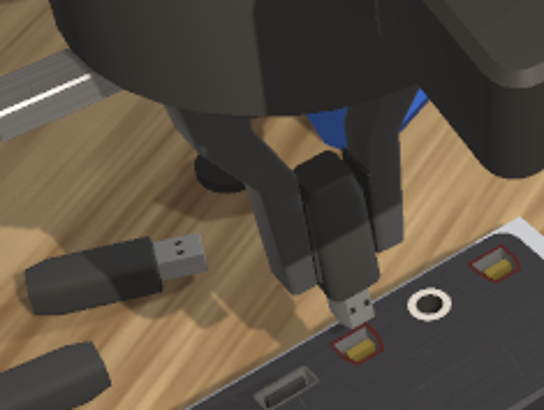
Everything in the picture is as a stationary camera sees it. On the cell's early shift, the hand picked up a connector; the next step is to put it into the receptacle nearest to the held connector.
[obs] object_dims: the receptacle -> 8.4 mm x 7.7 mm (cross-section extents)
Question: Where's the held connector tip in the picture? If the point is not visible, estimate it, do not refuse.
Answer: [354, 312]
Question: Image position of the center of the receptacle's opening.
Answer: [359, 345]
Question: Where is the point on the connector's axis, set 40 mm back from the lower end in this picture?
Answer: [324, 185]
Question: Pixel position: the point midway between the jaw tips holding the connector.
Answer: [338, 254]
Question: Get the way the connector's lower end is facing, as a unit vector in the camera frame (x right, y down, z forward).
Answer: [0.06, 0.61, 0.79]
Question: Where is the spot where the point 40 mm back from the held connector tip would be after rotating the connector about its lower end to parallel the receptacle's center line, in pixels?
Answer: [332, 175]
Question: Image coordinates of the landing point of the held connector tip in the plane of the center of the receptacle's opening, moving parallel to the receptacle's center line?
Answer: [360, 347]
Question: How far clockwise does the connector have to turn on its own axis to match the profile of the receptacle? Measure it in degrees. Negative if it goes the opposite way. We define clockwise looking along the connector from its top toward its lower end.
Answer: -3
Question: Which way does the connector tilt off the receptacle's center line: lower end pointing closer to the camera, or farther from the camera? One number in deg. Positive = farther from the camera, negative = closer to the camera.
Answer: 3
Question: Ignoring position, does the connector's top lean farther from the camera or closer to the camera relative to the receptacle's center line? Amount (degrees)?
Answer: Closer, 3°
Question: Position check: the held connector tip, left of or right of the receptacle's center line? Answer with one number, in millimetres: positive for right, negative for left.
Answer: 0.2
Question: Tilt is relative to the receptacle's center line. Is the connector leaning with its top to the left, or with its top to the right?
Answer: Top to the left
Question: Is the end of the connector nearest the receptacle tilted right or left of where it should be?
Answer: right
